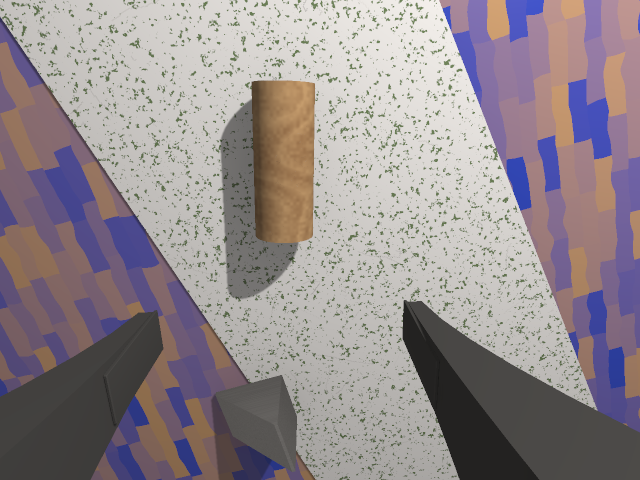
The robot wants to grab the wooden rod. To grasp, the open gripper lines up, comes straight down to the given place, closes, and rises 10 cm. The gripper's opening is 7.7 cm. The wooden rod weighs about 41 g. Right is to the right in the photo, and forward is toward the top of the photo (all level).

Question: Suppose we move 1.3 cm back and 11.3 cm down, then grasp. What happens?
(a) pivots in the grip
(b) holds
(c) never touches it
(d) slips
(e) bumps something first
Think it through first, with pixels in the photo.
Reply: Open fingertips: [228, 253] and [358, 248]
Their height above the table: 1.3 cm
Way in: clear.
Between the pads: nothing. They close 0.4 cm to the side of it.
Answer: c
